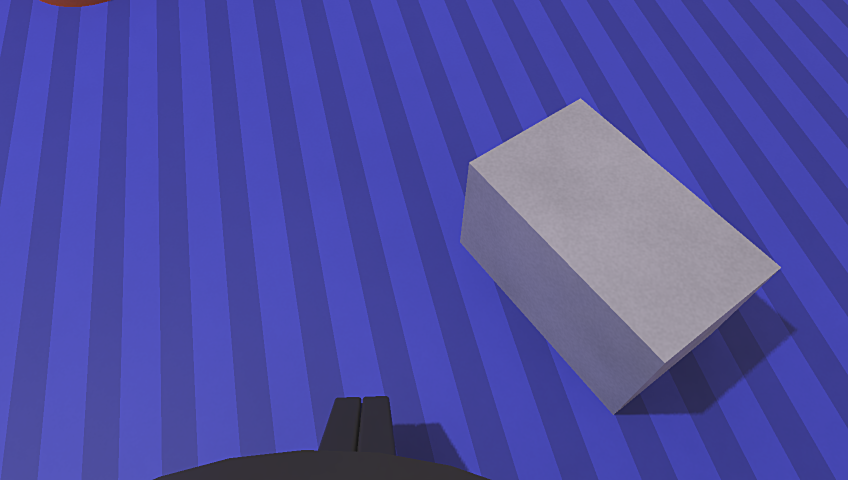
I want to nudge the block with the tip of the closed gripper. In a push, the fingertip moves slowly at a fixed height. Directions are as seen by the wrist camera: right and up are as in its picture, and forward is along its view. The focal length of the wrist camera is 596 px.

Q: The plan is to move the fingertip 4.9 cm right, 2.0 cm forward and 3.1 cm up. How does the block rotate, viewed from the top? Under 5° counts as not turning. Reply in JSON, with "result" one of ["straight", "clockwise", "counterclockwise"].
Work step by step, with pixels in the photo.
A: The push goes from (363, 425) to (578, 271).
In the photo, it goes mostly right.
The center of mass is at (596, 252). Projected to the push's height, it's at (594, 256).
The push's line passes through the center of mass.
Pushing right, through the center of mass, slides it with almost no turn.
Answer: {"result": "straight"}
